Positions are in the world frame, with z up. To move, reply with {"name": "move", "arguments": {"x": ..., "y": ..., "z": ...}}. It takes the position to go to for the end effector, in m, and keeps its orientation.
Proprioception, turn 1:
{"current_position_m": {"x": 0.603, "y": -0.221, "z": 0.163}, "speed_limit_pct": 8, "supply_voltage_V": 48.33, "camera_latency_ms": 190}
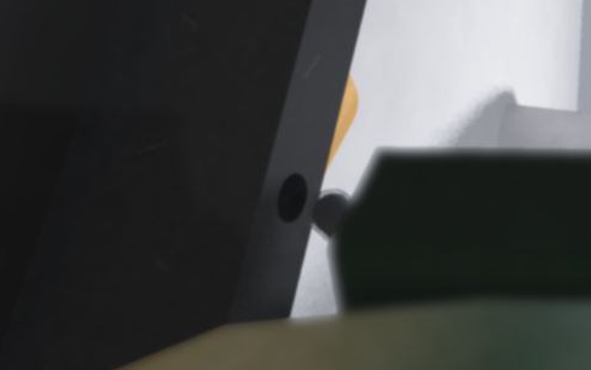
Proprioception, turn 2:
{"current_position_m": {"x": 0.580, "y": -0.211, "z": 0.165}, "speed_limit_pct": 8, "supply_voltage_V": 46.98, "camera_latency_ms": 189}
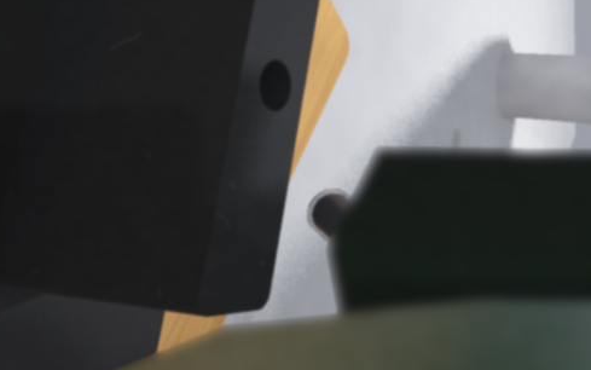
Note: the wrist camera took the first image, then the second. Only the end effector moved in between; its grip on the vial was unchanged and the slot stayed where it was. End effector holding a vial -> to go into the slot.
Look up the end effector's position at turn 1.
{"x": 0.603, "y": -0.221, "z": 0.163}
